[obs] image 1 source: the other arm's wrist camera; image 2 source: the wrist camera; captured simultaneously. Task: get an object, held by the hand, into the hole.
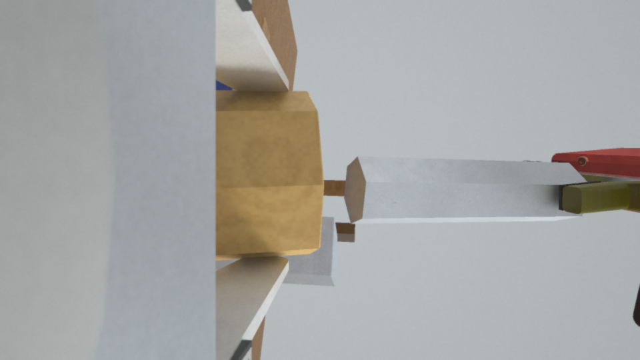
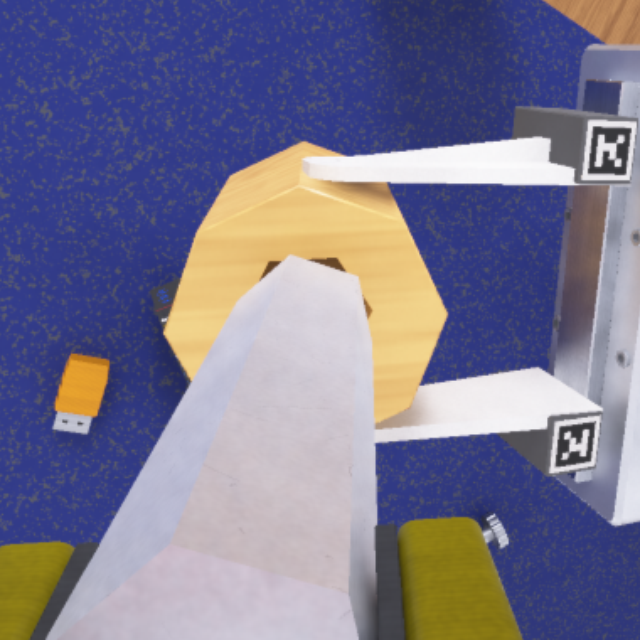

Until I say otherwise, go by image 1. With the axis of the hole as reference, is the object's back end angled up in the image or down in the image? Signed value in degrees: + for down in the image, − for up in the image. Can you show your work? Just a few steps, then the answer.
Leading end at [354, 190]
50 mm back along its center line: [464, 191]
If it were straight, that would be at [468, 186]
The difference has a component of 5.6 px down in the image
At about 2.34 px/mm, that's 5.6 / 2.34 = 2.4 mm
Its back end leans asin(2.4 / 50) = 3° that way, so its leading end points up in the image
Answer: +3
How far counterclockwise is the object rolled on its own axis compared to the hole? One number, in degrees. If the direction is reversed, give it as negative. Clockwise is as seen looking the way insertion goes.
-21
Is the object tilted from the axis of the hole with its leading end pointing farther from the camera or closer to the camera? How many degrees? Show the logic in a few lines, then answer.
Leading end at [354, 190]
50 mm back along its center line: [464, 191]
If it were straight, that would be at [468, 186]
The difference has a component of 4.2 px farther from the camera
At about 1.35 px/mm, that's 4.2 / 1.35 = 3.1 mm
Its back end leans asin(3.1 / 50) = 4° that way, so its leading end points closer to the camera
Answer: closer, 4°
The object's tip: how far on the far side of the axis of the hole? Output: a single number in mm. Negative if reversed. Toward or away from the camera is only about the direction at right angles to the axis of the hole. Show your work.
Image 1: leading end at [354, 190], hole at [309, 180]
Image 2: leading end at [305, 321], hole at [306, 314]
Let g be the gap along the axis, d the offset away from image 1's camera, and s the offset downward in image 1
s ≈ 4.8 mm
In image 1 it looks 17.5 mm out along the axis: 0.99 g - 0.13 d = 17.5
In image 2 it looks -0.2 mm across the axis (right is positive): -1.0 d + 0.04 s = -0.2
Solving: g = 17.7 mm, d = 0.4 mm
Answer: +0.4
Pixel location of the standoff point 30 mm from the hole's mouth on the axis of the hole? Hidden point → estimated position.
[383, 177]
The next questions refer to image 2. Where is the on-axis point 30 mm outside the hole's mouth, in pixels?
[304, 368]
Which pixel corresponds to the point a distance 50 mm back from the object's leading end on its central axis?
[280, 426]
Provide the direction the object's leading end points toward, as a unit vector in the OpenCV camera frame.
[-0.05, -0.19, 0.98]
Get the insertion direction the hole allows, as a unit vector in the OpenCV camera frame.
[-0.10, -0.24, 0.96]
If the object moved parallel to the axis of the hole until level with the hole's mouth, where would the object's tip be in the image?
[306, 294]
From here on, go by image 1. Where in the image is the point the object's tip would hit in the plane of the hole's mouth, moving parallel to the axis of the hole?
[310, 192]
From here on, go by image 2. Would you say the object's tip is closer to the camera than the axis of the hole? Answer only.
yes
